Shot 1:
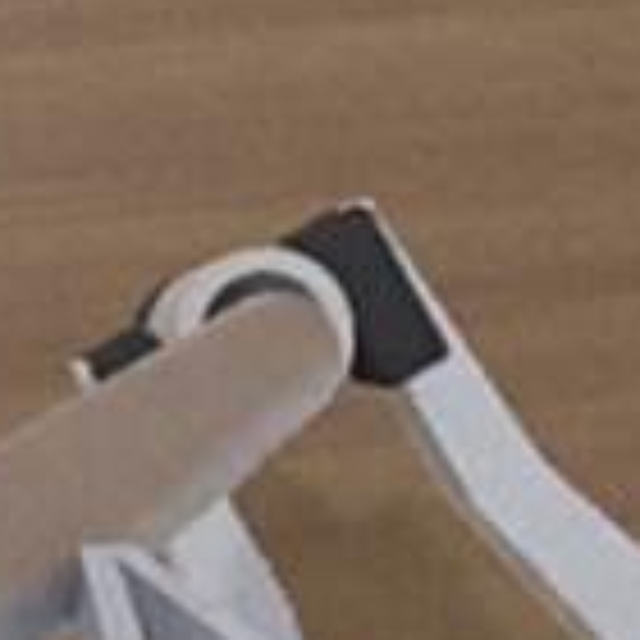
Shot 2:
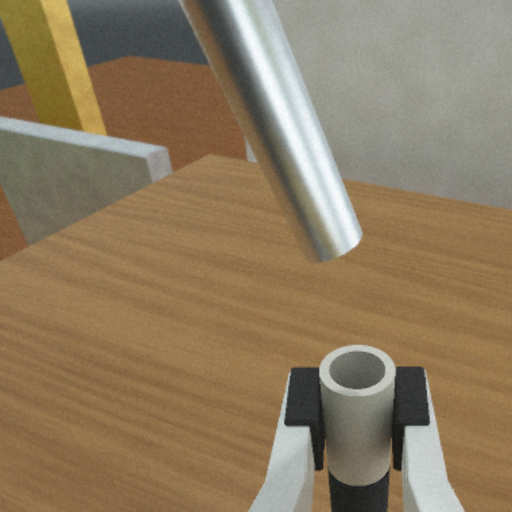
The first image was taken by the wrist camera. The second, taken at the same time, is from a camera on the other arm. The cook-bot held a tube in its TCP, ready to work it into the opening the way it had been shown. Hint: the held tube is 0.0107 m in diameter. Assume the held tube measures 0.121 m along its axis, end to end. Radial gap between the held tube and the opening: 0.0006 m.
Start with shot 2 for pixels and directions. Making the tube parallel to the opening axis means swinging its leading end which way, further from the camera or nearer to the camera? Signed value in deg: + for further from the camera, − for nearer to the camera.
2.9

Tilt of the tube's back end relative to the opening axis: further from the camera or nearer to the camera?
Further
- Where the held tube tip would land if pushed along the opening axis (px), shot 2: [339, 371]
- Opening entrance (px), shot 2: [357, 369]
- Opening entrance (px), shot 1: [265, 336]
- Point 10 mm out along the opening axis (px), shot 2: [356, 331]
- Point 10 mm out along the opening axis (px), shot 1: [280, 333]
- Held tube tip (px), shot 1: [276, 358]
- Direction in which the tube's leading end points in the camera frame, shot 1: [0.31, -0.16, 0.94]
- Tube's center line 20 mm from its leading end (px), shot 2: [279, 123]
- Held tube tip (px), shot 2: [332, 243]

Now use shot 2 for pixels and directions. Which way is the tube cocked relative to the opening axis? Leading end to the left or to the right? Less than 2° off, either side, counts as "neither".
Right
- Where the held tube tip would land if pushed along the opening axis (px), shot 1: [231, 362]

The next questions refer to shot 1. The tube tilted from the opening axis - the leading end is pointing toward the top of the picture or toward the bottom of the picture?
Up

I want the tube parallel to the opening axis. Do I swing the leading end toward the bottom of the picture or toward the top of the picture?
Down
